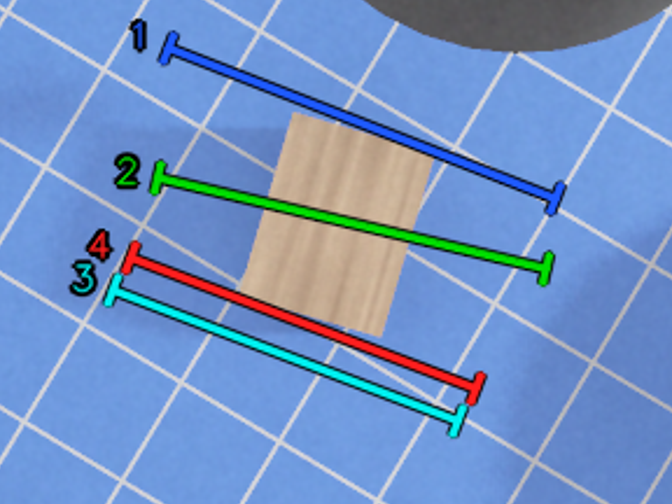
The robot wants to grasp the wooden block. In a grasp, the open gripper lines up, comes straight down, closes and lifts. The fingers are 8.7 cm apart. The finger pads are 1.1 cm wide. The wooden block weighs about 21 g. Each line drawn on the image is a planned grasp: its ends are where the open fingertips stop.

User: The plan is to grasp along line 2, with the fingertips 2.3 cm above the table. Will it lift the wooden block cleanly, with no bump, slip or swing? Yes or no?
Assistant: Yes
